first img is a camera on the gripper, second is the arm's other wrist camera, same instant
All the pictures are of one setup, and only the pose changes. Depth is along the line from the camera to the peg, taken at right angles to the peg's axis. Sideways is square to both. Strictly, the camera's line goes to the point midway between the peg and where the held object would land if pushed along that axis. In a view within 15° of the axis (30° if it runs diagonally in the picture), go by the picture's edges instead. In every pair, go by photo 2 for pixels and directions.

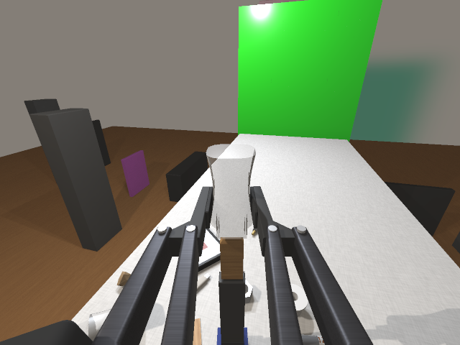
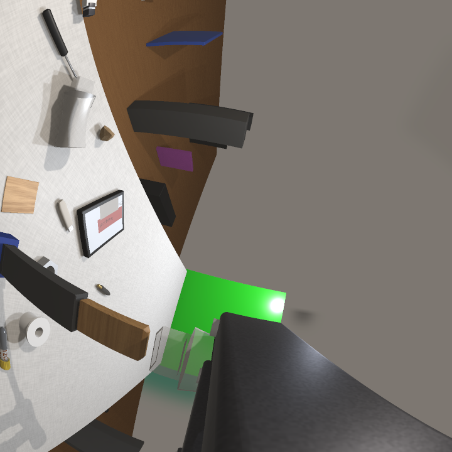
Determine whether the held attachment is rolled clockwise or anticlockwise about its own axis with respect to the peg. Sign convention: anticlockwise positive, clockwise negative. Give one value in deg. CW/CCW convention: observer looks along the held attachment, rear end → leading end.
0.0
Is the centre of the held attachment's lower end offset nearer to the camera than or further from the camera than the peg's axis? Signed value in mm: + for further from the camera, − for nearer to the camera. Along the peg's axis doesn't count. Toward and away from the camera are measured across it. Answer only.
0.1
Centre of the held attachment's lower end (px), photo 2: (156, 348)
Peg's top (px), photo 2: (146, 344)
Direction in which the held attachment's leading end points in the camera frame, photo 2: [-0.97, -0.24, 0.04]

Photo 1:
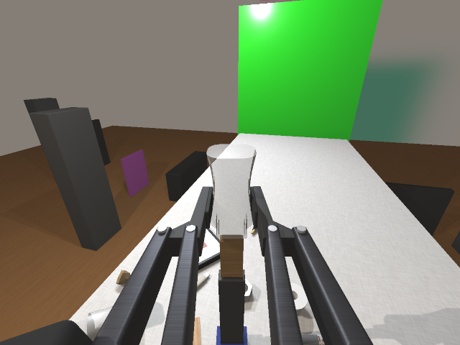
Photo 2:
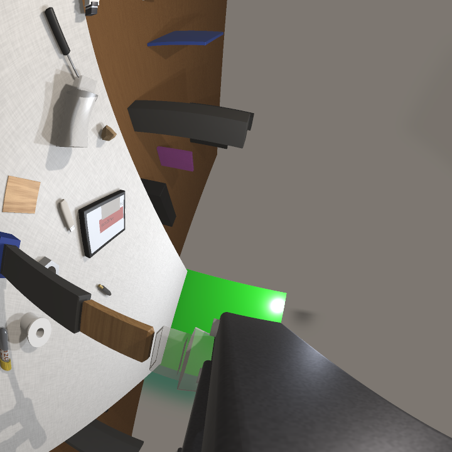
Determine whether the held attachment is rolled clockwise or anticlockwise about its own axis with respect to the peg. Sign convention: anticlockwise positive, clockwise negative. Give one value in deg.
0.0
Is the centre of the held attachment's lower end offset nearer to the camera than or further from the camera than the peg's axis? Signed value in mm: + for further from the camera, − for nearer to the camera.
0.0
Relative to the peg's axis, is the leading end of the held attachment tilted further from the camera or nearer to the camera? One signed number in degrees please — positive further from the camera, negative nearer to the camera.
0.0
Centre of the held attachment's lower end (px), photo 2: (156, 348)
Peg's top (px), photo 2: (150, 346)
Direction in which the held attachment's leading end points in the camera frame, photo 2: [-0.97, -0.25, 0.04]

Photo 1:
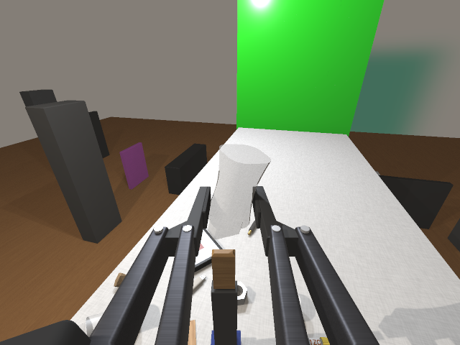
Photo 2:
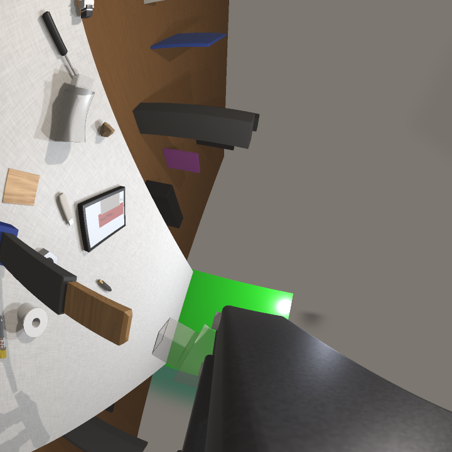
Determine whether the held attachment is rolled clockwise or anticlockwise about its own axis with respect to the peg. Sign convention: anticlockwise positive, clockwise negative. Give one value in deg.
28.8
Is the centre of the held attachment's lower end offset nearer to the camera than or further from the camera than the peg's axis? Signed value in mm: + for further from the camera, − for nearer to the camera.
5.8
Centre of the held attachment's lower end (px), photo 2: (160, 336)
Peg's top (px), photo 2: (128, 329)
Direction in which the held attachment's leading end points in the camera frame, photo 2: [-0.89, -0.44, 0.13]

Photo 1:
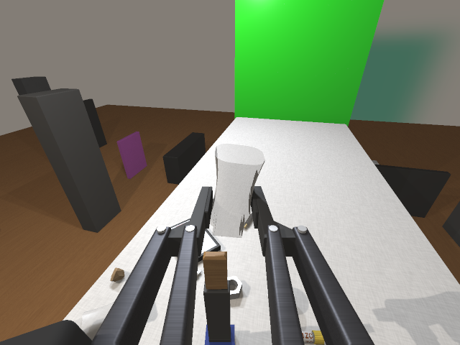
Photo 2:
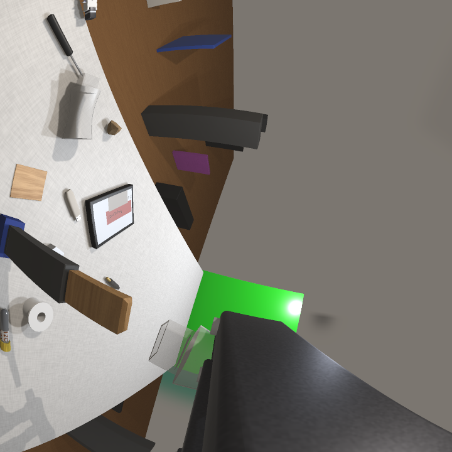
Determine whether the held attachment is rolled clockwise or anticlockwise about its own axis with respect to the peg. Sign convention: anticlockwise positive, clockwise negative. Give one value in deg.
-0.2
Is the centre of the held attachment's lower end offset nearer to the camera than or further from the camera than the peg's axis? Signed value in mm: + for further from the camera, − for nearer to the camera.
13.6
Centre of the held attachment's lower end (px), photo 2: (158, 340)
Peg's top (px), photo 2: (127, 317)
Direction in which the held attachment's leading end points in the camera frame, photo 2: [-0.92, -0.35, 0.15]

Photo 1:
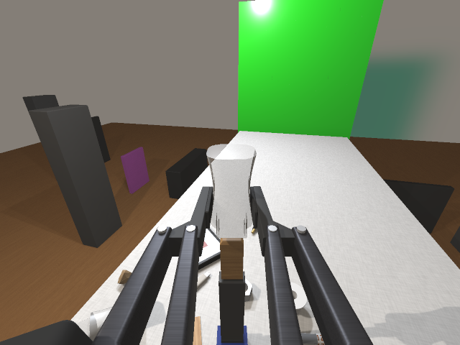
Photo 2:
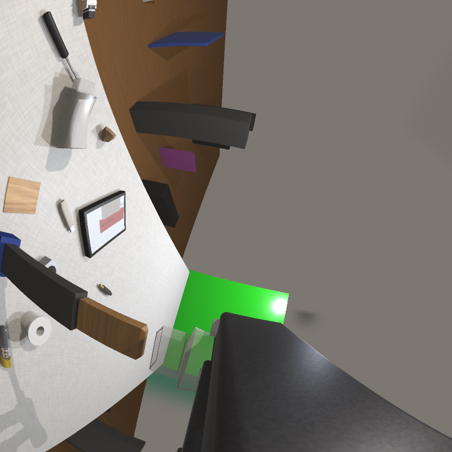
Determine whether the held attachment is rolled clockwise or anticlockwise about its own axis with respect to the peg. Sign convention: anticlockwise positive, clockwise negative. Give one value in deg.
0.0
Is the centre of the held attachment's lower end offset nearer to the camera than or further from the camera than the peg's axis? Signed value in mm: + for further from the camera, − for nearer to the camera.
0.2
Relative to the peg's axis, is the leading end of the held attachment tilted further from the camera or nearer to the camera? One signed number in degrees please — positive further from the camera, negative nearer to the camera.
0.0
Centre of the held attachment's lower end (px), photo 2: (156, 347)
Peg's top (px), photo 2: (144, 343)
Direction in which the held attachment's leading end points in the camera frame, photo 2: [-0.97, -0.24, 0.06]
